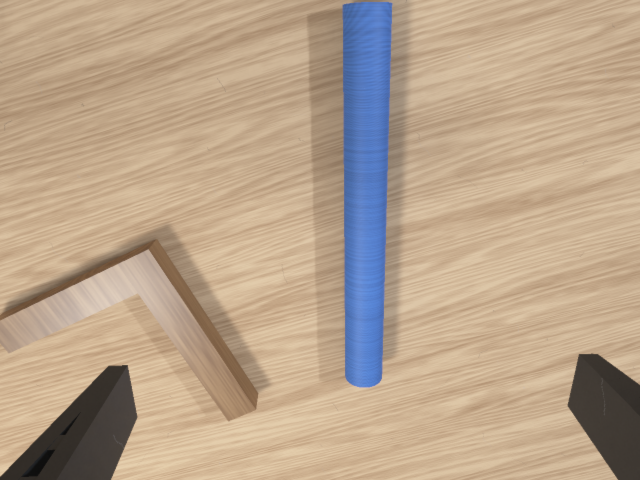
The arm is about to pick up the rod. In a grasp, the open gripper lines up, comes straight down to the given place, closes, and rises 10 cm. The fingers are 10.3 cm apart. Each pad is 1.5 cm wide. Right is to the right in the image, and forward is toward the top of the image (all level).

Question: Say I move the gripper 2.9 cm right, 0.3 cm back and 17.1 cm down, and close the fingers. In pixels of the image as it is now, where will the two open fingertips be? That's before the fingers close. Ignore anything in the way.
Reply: (286, 195) and (467, 192)

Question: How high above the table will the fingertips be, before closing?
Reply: 0.6 cm

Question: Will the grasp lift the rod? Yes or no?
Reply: Yes

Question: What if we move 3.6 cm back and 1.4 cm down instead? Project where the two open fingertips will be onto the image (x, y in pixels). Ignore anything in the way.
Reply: (167, 463) and (524, 453)

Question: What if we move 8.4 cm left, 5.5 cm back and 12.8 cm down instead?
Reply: (67, 318) and (266, 313)

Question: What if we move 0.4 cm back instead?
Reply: (135, 406) and (569, 395)
